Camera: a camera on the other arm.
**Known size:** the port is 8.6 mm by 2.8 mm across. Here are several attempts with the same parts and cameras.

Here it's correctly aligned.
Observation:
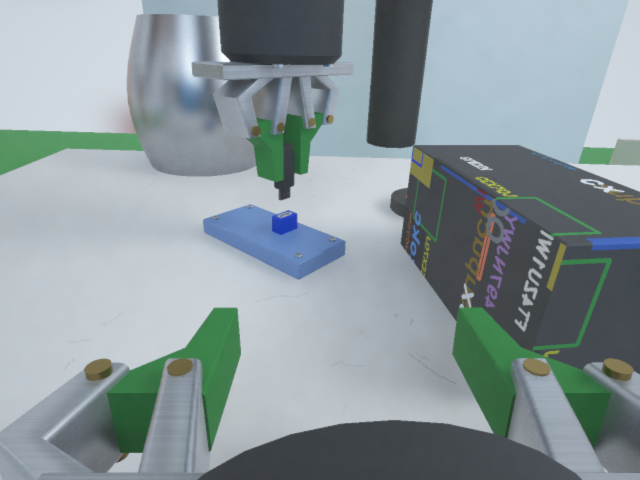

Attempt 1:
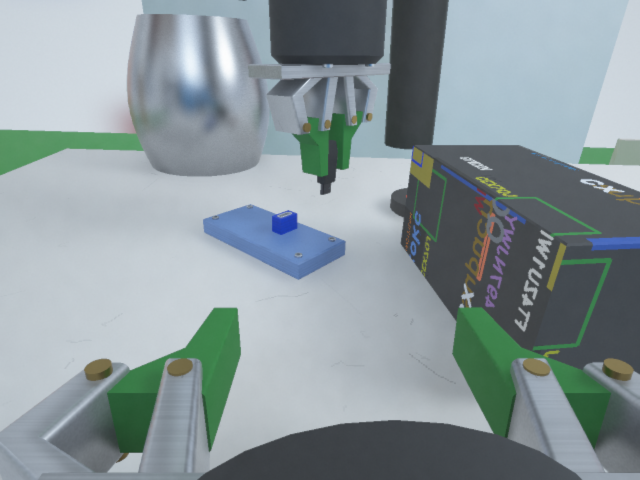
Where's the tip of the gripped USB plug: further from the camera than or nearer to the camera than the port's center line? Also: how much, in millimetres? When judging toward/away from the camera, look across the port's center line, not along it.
Further, 10.9 mm

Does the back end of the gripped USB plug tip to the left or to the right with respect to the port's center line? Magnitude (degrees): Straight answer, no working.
Right, 2°

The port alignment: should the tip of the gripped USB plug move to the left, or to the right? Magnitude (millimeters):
Left, 23.2 mm

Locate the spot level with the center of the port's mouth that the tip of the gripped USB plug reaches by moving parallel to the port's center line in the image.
(324, 208)

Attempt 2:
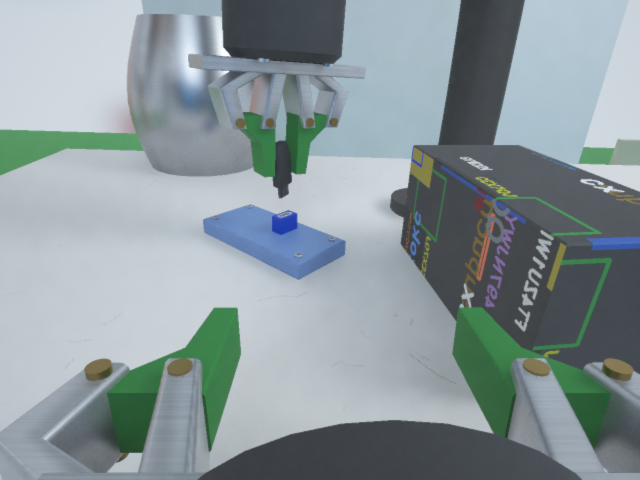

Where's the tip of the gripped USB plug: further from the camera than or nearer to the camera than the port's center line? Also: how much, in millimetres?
Further, 2.2 mm

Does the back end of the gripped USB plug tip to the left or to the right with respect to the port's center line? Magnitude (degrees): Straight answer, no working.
Left, 4°

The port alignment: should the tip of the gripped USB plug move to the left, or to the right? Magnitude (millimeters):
Right, 0.4 mm

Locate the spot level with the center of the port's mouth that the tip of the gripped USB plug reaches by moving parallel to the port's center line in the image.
(283, 213)

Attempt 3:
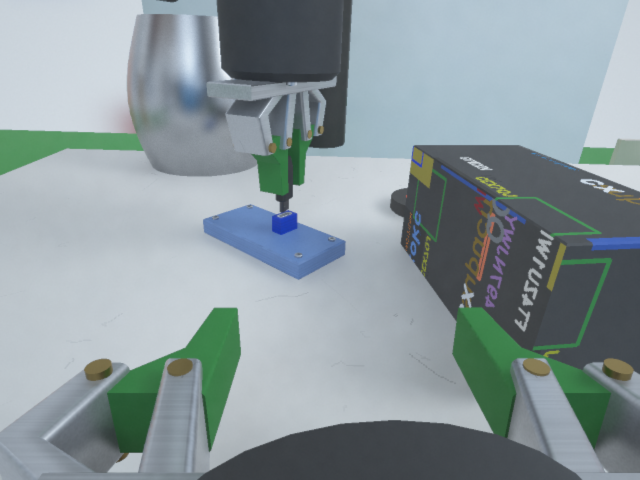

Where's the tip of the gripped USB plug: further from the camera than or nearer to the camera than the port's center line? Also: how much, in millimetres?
0.0 mm

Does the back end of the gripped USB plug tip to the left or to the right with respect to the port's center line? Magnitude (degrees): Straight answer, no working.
0°

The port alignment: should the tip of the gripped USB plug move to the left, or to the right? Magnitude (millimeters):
Right, 0.1 mm

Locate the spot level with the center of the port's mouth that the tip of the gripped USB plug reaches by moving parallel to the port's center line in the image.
(284, 214)

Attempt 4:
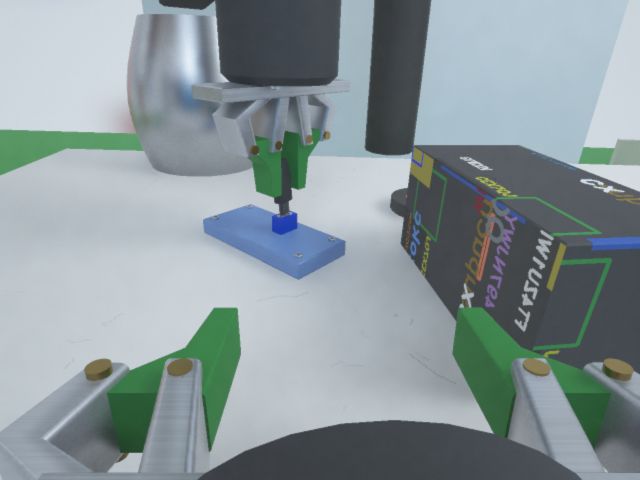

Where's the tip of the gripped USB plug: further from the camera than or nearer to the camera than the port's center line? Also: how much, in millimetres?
0.0 mm

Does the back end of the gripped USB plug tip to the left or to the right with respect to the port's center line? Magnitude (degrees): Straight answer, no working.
Left, 5°

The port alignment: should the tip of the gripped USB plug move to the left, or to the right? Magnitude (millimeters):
0.0 mm

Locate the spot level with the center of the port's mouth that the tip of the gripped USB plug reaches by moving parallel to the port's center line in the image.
(284, 214)

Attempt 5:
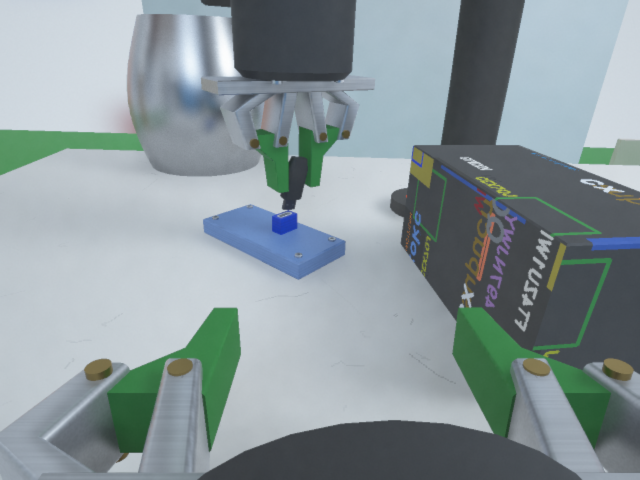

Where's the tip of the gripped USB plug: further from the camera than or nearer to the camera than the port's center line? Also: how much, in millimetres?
Further, 0.9 mm

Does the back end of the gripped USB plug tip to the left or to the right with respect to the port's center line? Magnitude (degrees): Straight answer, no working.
Right, 12°

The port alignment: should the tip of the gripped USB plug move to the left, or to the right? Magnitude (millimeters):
Left, 1.9 mm

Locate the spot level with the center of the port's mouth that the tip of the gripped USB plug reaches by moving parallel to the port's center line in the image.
(288, 214)

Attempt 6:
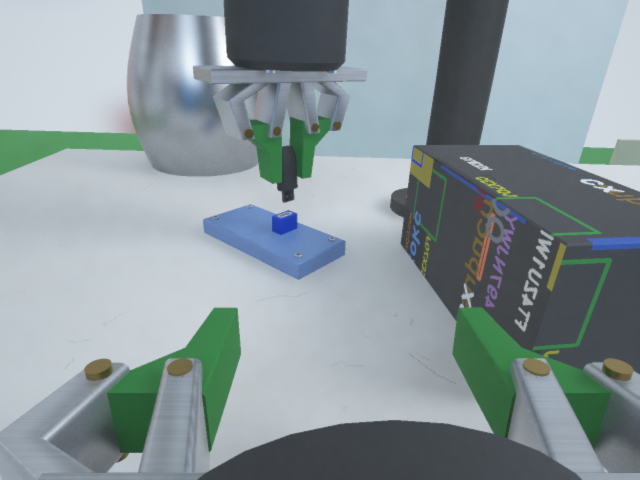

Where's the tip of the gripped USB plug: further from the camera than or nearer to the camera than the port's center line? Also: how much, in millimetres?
Further, 2.1 mm

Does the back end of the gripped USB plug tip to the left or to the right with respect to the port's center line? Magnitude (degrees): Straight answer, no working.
Left, 3°

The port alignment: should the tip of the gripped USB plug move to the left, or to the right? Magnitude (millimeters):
Left, 2.2 mm

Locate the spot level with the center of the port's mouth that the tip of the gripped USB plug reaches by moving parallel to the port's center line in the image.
(288, 213)

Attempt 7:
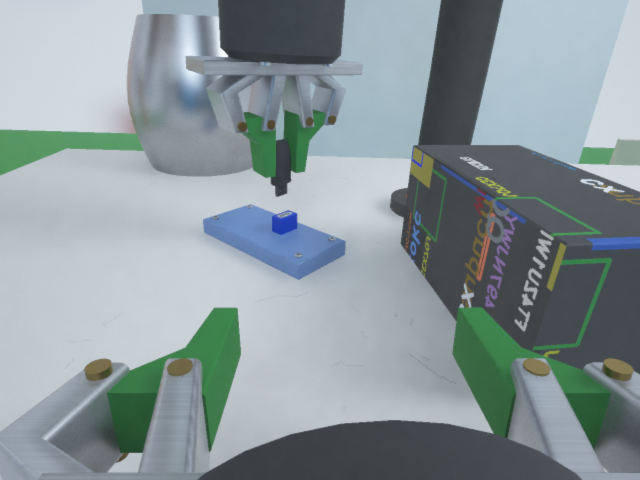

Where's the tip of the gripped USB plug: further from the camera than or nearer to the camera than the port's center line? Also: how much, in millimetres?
Further, 2.8 mm

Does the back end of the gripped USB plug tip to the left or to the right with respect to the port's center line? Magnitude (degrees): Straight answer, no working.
Left, 1°

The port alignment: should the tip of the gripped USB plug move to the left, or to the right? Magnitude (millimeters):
Right, 1.7 mm

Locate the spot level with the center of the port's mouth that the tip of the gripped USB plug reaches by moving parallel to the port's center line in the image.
(281, 212)
